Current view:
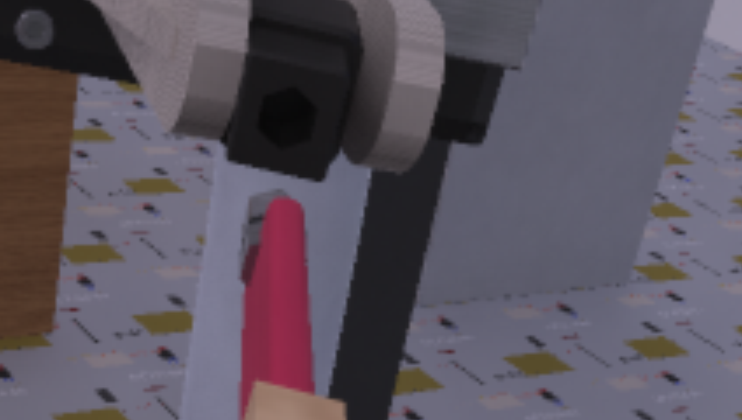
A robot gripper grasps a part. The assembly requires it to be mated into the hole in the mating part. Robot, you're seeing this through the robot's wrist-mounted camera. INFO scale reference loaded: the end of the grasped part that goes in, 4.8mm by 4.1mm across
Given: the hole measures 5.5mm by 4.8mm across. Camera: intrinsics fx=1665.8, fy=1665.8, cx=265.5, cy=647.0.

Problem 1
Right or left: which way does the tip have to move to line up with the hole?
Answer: Right

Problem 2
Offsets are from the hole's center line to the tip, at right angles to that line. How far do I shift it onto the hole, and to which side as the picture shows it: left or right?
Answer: 1 mm to the right

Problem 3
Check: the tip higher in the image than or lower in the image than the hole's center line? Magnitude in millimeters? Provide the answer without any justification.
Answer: Lower, 1 mm

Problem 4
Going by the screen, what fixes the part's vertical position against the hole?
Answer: Bring it higher

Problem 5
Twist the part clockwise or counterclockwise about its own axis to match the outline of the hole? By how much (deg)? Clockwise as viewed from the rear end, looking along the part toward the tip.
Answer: Counterclockwise, 2.4°

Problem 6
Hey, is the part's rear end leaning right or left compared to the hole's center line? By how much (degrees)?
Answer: Right, 0.6°
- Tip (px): (272, 217)
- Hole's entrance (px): (287, 118)

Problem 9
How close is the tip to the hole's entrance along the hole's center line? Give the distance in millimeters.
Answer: Hard to tell when looking along the axis: probably 17 to 33 mm. A look from the side would help.
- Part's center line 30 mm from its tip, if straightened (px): (269, 377)
